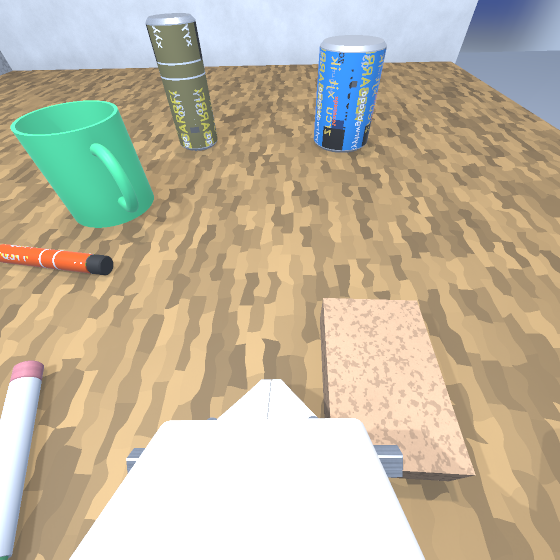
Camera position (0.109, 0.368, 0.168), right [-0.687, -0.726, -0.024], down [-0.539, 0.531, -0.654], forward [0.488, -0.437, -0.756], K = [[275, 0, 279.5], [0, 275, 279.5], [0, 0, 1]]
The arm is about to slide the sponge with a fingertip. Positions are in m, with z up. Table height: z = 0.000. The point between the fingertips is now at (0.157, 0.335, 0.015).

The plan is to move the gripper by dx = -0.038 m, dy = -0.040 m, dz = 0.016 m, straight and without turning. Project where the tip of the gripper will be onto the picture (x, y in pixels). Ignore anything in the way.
(378, 371)

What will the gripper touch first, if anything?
The sponge

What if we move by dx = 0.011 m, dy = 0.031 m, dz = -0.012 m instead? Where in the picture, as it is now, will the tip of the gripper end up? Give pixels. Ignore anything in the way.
(218, 415)

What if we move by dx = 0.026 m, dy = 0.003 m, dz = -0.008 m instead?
(240, 360)

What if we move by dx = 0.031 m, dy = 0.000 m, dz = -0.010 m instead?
(239, 353)

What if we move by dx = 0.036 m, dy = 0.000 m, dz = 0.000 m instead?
(232, 341)
